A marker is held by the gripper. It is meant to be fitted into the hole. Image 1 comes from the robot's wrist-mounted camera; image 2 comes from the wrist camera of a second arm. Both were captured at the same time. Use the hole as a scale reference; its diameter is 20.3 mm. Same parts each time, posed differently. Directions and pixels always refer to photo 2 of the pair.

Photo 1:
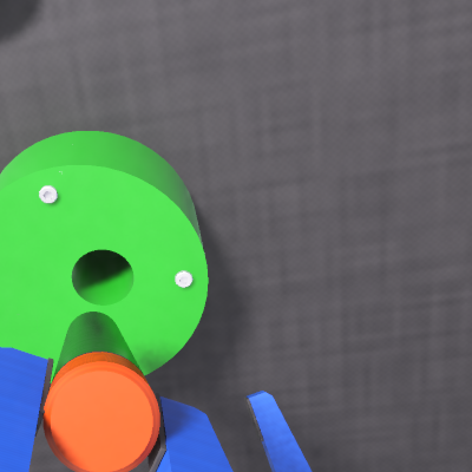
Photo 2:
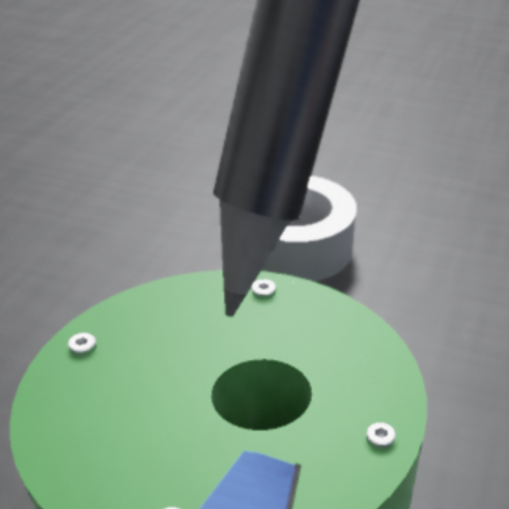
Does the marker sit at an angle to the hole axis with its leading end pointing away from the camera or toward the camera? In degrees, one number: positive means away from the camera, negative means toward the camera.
-19.8
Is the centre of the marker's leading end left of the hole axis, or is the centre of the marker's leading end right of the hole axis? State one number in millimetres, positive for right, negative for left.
-5
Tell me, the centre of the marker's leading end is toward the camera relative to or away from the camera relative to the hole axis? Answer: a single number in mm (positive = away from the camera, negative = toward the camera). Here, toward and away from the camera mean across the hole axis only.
-4
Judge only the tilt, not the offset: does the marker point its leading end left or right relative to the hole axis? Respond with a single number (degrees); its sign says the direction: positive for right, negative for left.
-17.2
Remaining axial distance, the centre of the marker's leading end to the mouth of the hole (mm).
24 mm

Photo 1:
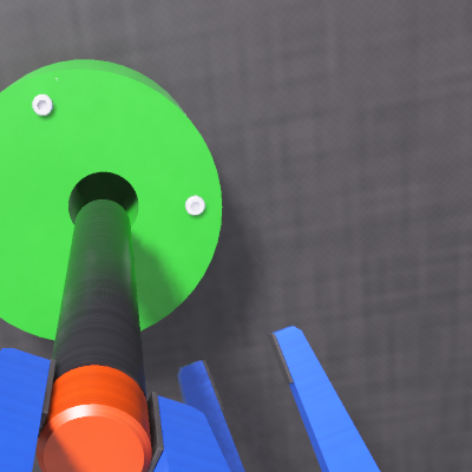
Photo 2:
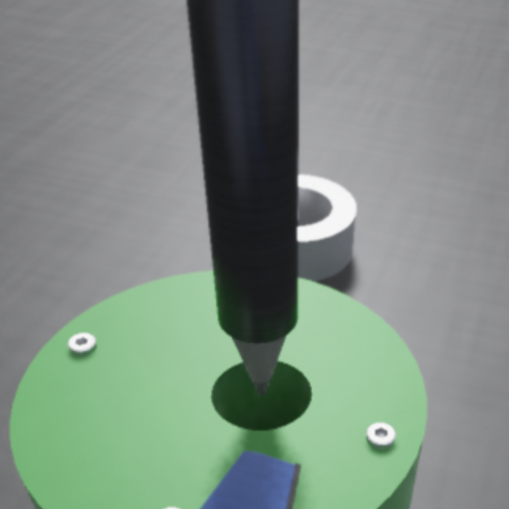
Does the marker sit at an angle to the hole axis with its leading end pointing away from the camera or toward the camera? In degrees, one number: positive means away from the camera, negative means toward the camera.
0.0
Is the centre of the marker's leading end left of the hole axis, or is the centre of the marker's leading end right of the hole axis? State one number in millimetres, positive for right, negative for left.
0
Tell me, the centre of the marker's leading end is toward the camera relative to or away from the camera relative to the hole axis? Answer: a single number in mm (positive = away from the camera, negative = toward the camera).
0
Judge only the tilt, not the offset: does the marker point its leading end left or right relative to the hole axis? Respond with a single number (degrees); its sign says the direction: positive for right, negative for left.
0.0
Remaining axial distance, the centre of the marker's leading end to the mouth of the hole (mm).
0 mm

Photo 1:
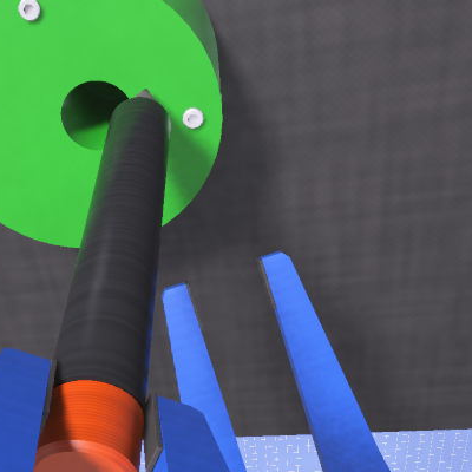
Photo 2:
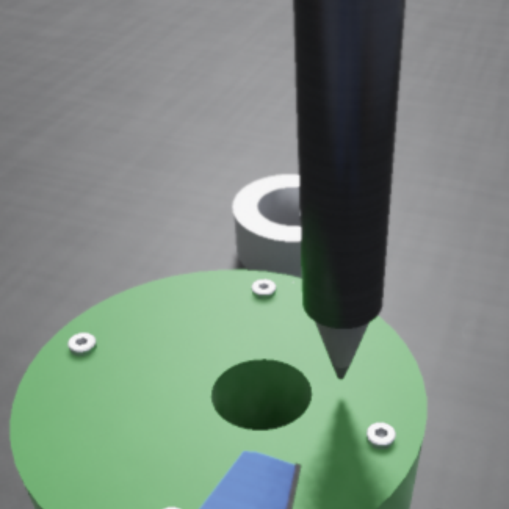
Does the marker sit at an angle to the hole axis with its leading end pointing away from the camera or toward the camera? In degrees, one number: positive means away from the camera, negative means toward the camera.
1.9
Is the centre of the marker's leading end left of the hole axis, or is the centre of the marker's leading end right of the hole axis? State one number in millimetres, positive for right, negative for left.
16
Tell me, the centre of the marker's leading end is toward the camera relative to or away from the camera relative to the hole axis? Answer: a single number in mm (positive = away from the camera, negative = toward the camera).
1
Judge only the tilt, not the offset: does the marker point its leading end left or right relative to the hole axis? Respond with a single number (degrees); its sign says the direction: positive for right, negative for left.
1.7
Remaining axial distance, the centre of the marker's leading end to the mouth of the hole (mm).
3 mm

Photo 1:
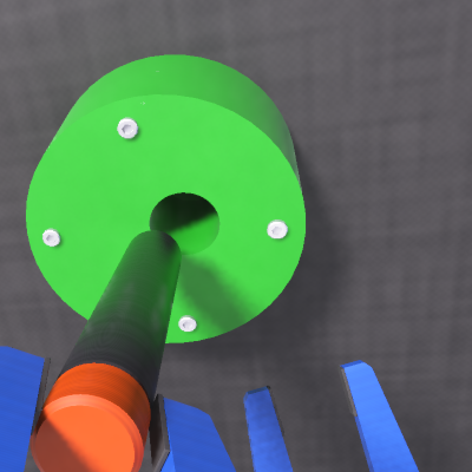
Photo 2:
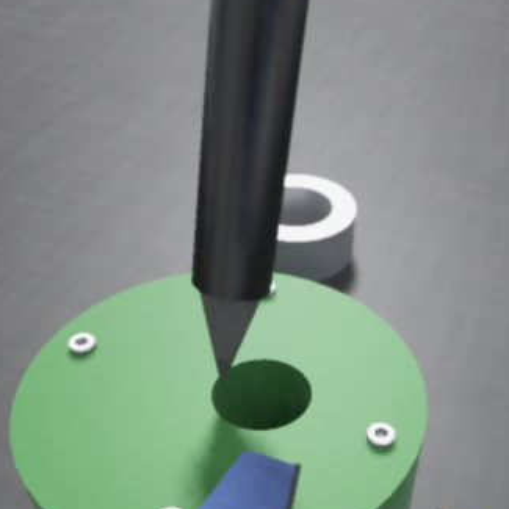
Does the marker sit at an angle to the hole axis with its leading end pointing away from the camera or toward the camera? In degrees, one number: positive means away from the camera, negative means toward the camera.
-13.4
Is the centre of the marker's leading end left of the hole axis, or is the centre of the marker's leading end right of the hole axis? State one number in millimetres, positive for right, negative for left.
-8
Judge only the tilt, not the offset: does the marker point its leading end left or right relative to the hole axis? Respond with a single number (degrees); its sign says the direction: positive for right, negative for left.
-9.2
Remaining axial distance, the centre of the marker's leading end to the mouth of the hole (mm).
4 mm

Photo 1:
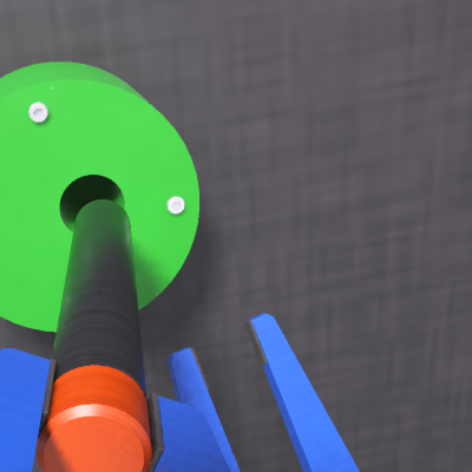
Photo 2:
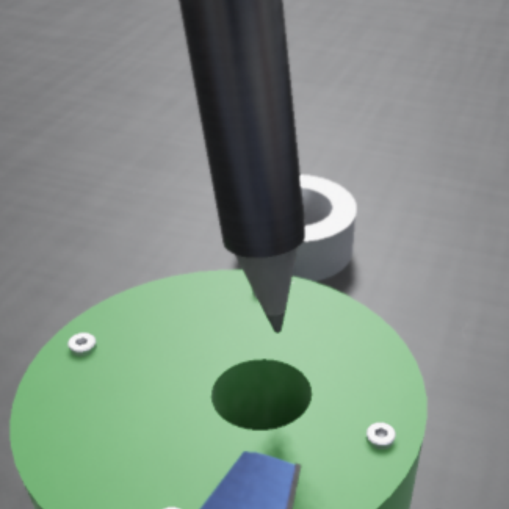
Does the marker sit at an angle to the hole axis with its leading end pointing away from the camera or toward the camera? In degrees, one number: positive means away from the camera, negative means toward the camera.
-7.0
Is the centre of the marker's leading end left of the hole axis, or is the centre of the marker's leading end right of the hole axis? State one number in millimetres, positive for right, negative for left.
4
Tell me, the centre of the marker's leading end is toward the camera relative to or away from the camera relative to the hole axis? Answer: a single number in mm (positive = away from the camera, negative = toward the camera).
3
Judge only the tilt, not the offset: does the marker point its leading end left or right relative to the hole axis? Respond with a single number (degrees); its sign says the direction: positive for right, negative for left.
5.5
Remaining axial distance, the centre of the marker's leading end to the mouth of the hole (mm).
14 mm

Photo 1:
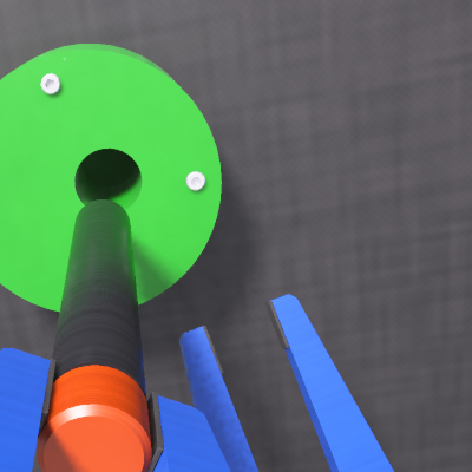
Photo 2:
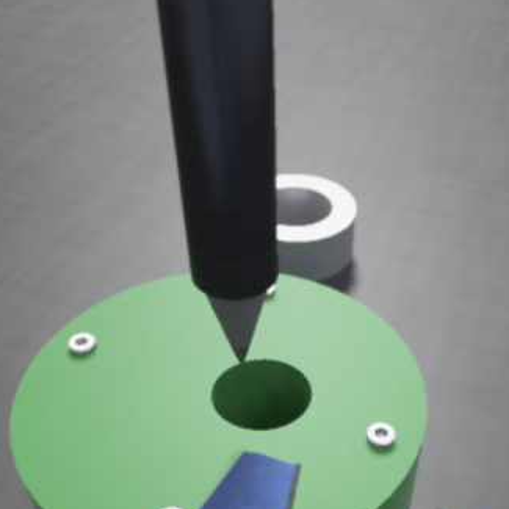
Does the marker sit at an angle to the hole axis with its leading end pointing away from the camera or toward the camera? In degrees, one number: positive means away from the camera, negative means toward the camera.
0.0
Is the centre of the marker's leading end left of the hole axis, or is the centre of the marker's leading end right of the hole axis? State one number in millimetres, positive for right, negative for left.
-4
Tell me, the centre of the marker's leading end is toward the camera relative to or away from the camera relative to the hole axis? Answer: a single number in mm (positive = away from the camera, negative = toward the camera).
-3
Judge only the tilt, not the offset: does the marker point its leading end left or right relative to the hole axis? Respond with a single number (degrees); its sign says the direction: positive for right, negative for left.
0.0
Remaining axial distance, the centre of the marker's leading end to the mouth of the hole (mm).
12 mm
